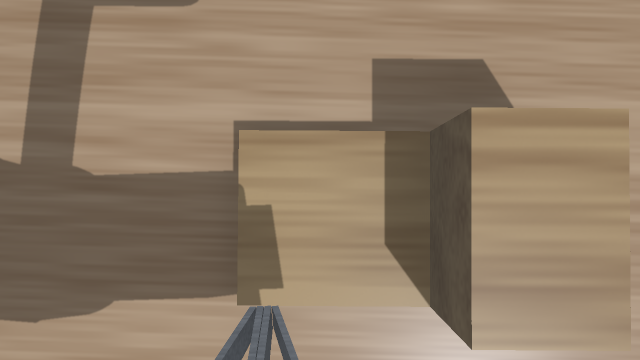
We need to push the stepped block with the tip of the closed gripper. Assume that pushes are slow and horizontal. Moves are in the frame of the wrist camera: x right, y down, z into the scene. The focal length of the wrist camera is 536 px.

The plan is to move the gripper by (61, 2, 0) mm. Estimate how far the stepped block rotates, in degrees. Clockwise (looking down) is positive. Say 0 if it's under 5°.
-24

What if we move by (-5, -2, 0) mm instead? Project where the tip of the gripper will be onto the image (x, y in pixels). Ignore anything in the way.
(242, 310)

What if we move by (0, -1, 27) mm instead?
(274, 288)

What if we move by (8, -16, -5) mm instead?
(296, 253)
